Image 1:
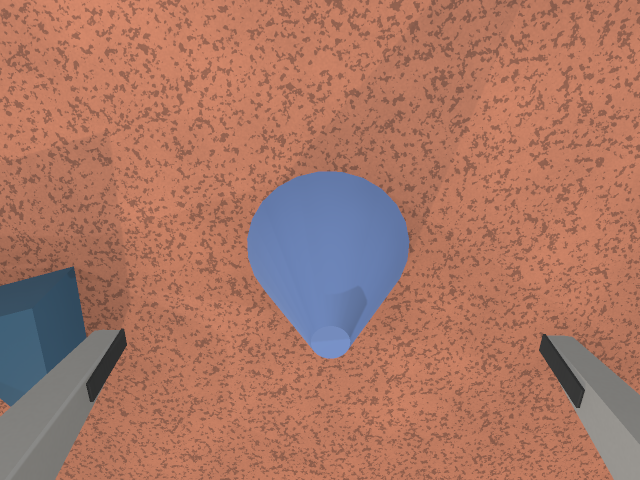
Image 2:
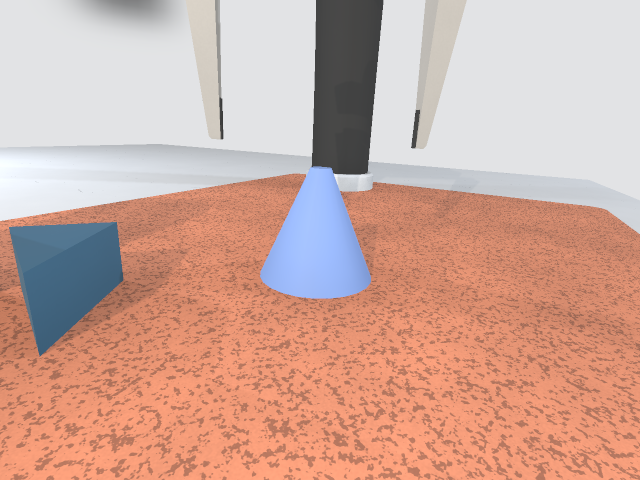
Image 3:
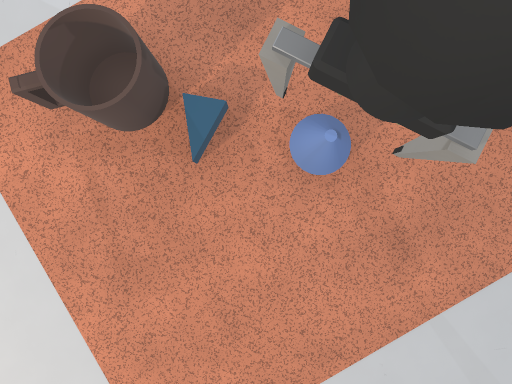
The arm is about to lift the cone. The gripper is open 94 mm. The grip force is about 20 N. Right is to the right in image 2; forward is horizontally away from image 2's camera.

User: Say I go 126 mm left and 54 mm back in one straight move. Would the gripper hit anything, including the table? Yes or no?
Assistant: Yes
